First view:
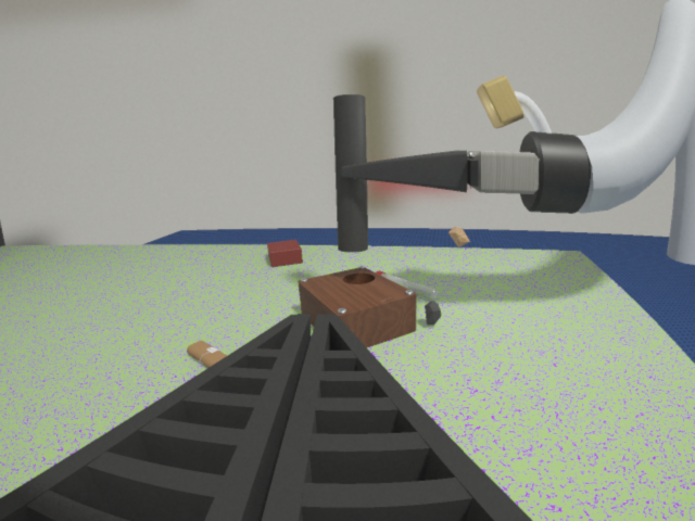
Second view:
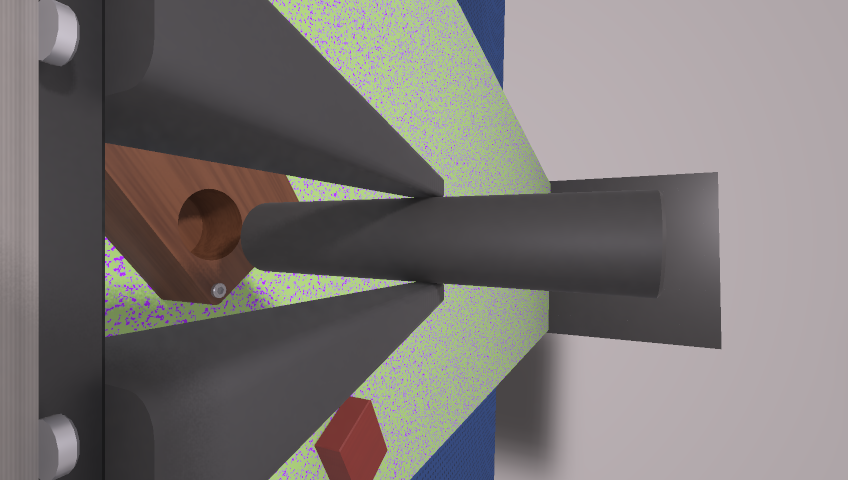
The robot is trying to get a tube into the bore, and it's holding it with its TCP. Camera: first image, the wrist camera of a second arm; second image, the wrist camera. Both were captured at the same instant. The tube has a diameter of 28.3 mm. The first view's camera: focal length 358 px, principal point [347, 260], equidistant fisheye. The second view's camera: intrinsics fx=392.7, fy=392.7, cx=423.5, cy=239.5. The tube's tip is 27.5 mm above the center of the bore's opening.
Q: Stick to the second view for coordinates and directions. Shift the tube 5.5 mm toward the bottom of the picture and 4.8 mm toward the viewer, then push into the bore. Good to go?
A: Not yet. That move goes the wrong way. Move the tube 5.5 mm toward the top of the picture and 4.8 mm toward the viewer. Then push it straight in.
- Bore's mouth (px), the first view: [358, 278]
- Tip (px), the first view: [353, 248]
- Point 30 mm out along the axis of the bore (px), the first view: [357, 247]
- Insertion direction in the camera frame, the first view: [0.06, 0.96, 0.29]
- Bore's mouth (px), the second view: [212, 224]
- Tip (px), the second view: [269, 237]
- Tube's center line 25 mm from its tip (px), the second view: [317, 238]
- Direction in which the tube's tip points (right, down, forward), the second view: [-0.90, -0.02, 0.43]
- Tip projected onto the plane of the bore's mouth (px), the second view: [222, 237]
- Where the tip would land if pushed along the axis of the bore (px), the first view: [354, 276]
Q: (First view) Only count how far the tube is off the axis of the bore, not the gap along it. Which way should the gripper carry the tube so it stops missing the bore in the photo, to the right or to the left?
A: It should carry it to the right.
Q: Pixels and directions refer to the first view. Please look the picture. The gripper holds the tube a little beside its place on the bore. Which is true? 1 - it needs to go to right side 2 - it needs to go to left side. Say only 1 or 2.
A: 1
